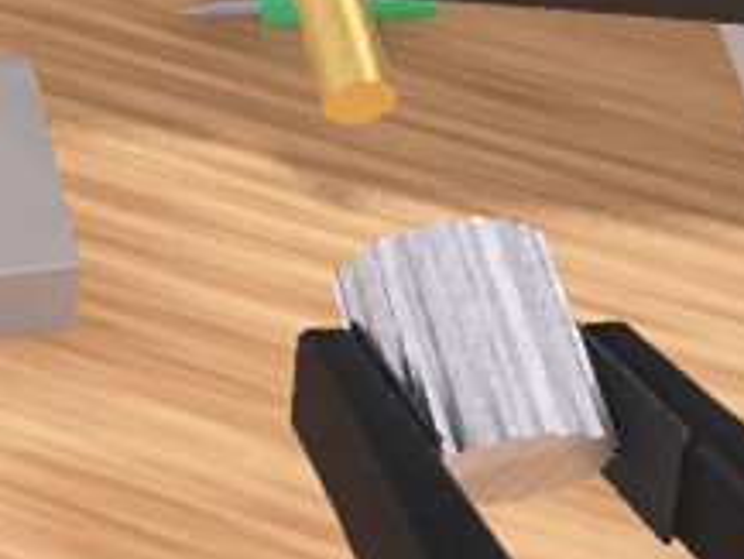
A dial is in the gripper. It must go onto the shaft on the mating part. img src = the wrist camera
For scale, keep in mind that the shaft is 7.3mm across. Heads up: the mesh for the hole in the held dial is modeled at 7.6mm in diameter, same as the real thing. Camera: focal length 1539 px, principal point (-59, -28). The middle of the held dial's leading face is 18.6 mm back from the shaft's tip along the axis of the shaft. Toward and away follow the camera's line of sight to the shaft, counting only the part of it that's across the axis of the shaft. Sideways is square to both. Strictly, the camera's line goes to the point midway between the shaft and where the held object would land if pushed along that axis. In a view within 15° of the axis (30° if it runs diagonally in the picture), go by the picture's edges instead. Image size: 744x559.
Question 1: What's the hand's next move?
Tilt the dial's tail end 5.3° nearer to the camera, pivoting on its leading end. Move the dial 2.5 mm to the left and 1.5 mm nearer to the camera. Then push it straight on.

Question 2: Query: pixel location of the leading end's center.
(436, 265)

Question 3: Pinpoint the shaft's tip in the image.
(360, 102)

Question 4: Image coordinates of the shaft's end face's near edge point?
(354, 82)

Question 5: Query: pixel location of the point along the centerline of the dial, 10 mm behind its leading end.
(469, 367)

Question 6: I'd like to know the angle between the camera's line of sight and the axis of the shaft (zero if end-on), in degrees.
56.3

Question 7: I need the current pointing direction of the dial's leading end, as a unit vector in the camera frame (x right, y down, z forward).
[-0.10, -0.80, 0.59]

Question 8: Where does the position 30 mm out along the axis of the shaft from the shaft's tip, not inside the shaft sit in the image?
(440, 377)

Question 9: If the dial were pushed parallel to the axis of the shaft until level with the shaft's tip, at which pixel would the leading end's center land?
(387, 103)
